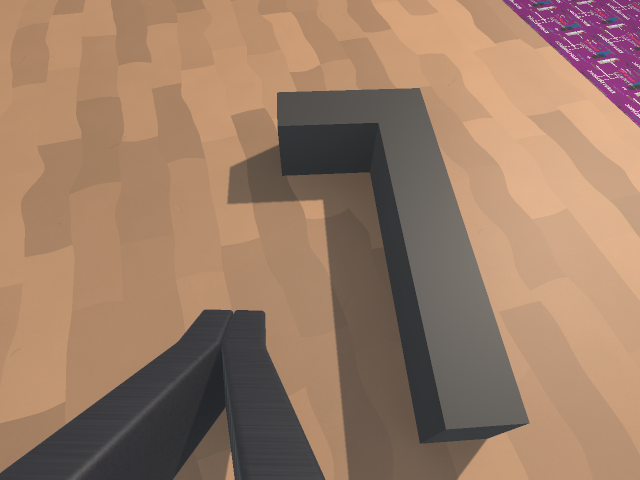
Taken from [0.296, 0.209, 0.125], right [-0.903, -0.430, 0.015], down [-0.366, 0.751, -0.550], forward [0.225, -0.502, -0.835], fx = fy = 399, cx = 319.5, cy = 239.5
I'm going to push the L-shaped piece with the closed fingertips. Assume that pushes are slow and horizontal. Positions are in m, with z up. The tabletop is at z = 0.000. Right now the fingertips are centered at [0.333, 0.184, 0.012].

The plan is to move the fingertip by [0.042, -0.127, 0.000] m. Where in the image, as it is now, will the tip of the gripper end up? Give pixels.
[303, 67]

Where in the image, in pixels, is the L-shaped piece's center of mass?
[394, 208]

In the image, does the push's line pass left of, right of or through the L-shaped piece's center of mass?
Left of it

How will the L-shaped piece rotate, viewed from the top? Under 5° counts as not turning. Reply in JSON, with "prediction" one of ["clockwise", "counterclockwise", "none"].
{"prediction": "clockwise"}

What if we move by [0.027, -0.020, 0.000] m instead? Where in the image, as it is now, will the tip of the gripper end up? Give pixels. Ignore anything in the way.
[197, 253]

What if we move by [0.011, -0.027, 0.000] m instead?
[251, 257]
